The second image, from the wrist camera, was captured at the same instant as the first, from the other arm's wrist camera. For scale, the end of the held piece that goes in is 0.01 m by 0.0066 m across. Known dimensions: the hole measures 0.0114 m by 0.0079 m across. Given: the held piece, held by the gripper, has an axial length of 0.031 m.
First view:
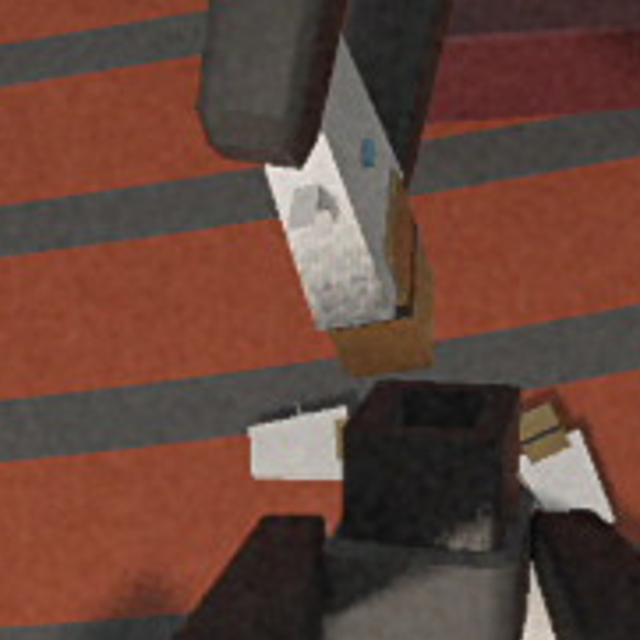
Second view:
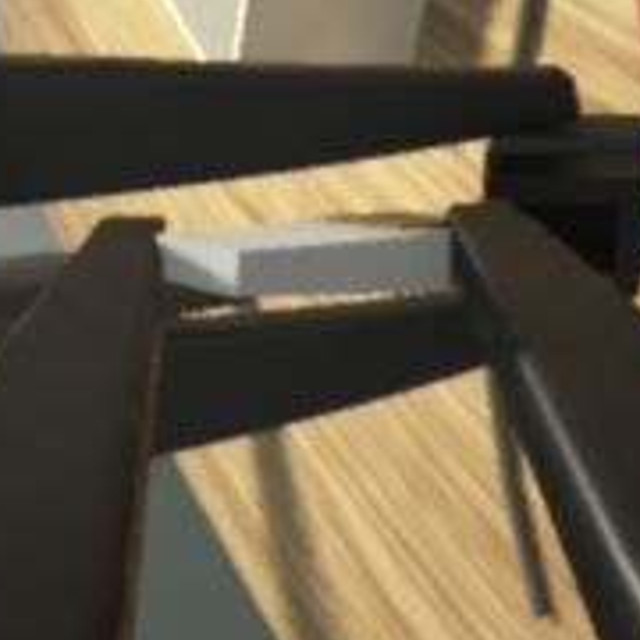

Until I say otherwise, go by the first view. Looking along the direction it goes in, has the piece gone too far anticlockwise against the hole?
Yes
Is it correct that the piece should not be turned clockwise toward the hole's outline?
No
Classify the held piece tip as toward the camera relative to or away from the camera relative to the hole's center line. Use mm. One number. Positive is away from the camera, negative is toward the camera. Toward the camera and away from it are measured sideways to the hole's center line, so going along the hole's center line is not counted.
-10.5
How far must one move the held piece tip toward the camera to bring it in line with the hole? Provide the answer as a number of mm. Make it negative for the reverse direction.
-10.5
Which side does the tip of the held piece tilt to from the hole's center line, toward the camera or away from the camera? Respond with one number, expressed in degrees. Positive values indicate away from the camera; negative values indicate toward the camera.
+31
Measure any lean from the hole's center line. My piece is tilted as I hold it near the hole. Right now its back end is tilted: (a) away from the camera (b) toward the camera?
b
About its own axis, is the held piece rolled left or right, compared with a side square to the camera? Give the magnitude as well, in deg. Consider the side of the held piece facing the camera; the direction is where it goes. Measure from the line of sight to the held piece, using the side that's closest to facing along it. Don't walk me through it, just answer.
17° left
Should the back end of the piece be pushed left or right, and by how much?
Right, 15°
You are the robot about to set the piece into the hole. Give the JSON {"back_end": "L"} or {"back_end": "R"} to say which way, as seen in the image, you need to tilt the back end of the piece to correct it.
{"back_end": "R"}
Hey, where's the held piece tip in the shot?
(393, 329)
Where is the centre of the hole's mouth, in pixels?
(436, 407)
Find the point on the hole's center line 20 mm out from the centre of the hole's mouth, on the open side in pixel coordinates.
(439, 183)
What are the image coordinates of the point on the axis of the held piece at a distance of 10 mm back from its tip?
(357, 236)
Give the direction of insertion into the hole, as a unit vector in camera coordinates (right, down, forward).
[-0.01, 1.00, -0.03]
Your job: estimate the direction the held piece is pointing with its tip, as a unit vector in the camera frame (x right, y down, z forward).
[0.28, 0.84, 0.47]
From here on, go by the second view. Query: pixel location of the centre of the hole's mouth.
(562, 238)
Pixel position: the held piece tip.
(445, 246)
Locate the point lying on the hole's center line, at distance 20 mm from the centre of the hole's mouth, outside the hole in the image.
(546, 305)
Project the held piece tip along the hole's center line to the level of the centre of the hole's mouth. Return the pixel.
(460, 218)
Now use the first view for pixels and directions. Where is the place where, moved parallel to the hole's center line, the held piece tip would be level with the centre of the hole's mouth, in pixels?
(391, 444)
